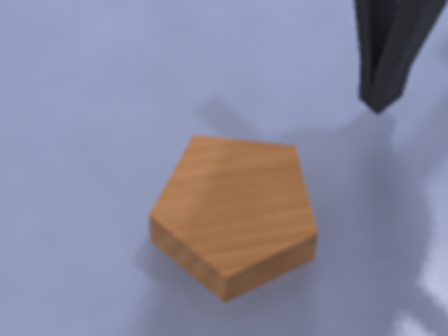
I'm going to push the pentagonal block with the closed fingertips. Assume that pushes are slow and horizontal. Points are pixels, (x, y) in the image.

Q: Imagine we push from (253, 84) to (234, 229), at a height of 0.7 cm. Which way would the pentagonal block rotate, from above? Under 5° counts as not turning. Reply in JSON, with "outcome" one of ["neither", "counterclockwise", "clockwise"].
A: {"outcome": "neither"}

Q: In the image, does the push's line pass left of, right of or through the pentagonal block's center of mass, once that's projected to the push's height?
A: Through it

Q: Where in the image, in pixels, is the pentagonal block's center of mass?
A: (235, 213)

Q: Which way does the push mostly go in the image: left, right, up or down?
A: down
